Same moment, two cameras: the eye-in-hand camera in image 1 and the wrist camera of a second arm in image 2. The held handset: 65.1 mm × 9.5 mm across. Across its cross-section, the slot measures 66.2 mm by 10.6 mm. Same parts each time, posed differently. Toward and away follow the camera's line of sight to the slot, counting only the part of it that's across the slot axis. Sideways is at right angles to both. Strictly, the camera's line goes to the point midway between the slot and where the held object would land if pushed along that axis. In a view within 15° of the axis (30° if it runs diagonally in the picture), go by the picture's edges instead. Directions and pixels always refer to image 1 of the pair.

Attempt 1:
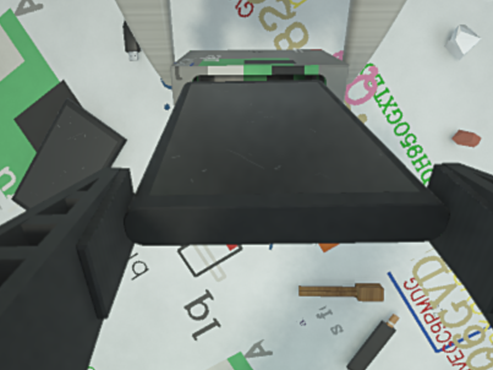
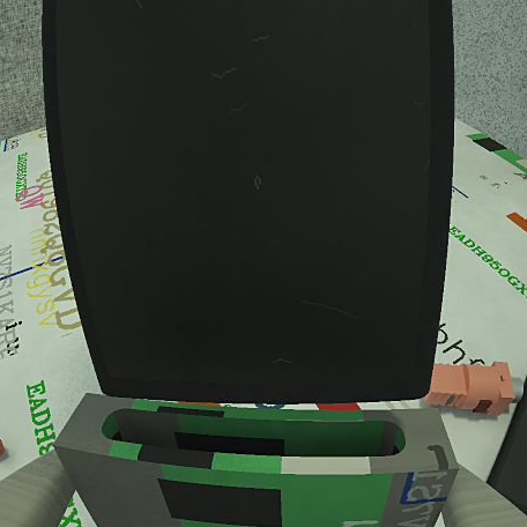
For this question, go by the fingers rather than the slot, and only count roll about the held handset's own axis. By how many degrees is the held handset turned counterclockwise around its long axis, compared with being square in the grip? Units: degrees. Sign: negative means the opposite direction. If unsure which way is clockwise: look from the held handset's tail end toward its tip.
0
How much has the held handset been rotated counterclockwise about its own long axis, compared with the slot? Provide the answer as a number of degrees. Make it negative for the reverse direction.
0
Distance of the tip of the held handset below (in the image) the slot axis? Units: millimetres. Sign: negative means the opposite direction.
0.0
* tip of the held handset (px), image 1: [253, 91]
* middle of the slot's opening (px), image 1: [258, 86]
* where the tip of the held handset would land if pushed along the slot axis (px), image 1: [252, 86]
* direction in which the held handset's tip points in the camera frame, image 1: [-0.01, -0.53, 0.85]
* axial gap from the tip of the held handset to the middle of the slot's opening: 13.0 mm

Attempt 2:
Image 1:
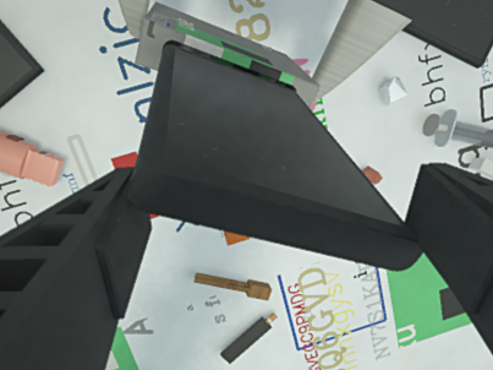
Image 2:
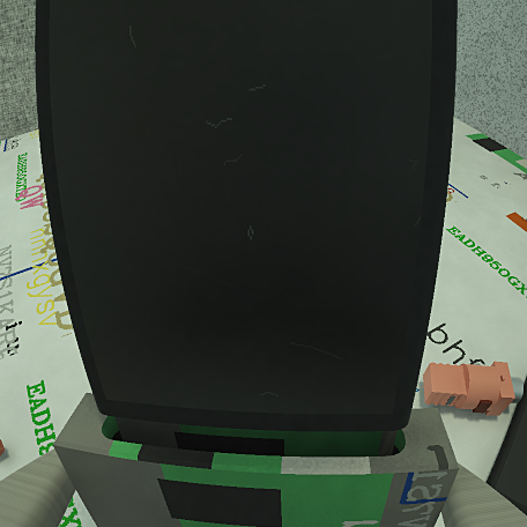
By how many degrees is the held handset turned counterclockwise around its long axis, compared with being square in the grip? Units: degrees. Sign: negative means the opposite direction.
-21
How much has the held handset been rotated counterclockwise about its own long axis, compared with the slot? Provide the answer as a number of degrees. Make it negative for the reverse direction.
0
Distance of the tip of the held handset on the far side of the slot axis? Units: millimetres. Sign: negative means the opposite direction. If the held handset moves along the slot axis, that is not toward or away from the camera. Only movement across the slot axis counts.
0.1
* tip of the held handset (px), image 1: [232, 79]
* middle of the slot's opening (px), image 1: [232, 75]
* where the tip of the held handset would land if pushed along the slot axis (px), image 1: [231, 75]
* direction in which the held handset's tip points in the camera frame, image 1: [-0.10, -0.58, 0.81]
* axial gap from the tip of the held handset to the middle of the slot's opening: 6.1 mm

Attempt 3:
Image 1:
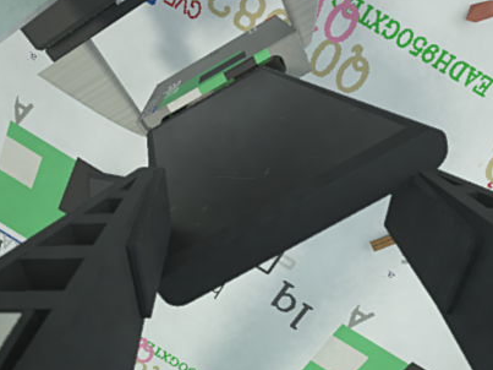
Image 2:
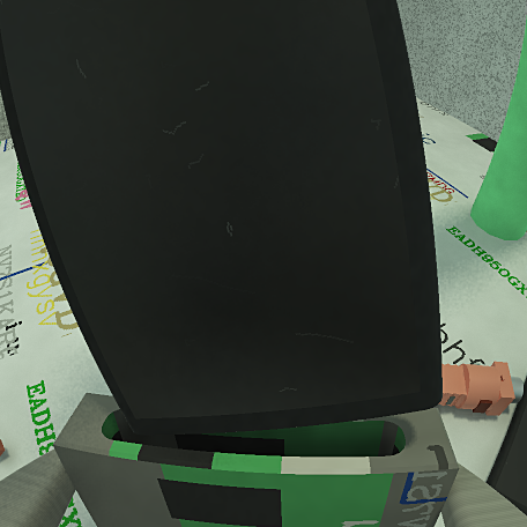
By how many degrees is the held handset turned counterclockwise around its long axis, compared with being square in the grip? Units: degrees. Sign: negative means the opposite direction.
25
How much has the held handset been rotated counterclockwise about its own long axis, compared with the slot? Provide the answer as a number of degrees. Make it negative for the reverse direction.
-3
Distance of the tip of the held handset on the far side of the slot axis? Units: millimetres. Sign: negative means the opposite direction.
2.9
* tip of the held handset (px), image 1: [209, 107]
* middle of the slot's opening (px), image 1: [221, 97]
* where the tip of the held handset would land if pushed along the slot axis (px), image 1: [209, 103]
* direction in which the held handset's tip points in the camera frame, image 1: [-0.22, -0.46, 0.86]
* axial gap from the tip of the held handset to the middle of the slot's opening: 7.1 mm

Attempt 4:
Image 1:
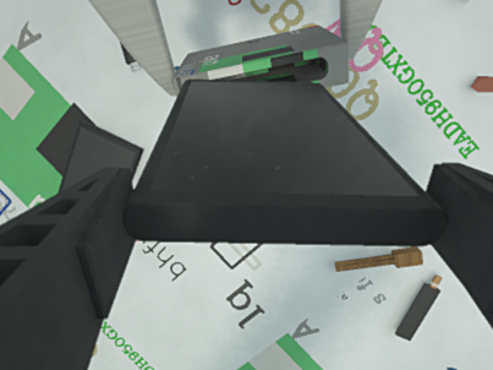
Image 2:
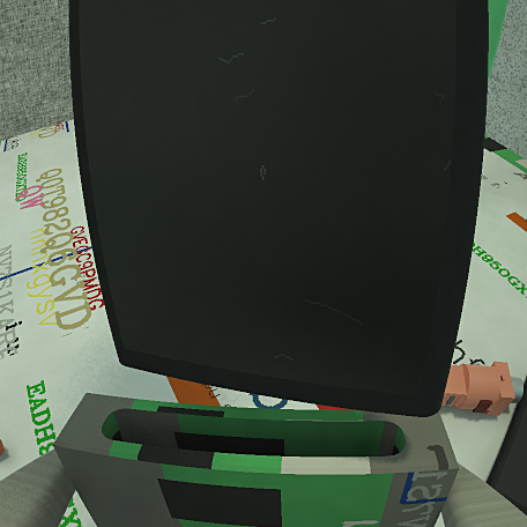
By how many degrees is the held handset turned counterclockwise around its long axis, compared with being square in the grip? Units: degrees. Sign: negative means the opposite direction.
-2
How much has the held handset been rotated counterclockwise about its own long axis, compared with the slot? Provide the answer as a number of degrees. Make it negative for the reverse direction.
-13
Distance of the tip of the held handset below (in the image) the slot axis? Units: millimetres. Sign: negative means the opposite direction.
1.3
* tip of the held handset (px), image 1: [253, 91]
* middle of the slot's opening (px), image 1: [260, 80]
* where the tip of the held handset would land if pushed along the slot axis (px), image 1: [252, 83]
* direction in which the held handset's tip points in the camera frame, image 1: [-0.01, -0.53, 0.85]
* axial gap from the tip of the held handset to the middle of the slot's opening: 15.1 mm
